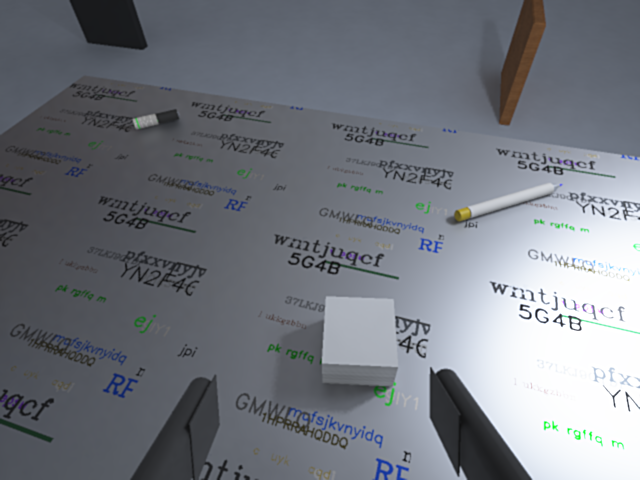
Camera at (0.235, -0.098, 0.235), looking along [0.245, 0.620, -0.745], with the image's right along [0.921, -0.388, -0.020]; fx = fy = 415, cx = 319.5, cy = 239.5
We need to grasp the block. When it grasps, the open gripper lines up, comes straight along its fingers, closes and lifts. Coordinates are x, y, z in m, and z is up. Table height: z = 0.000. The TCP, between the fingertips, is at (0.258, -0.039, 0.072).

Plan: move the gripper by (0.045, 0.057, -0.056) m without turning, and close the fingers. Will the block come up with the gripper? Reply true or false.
true

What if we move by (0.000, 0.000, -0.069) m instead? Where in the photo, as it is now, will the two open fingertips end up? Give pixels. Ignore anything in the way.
(245, 450) and (406, 444)

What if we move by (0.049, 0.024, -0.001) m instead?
(310, 310) and (491, 304)
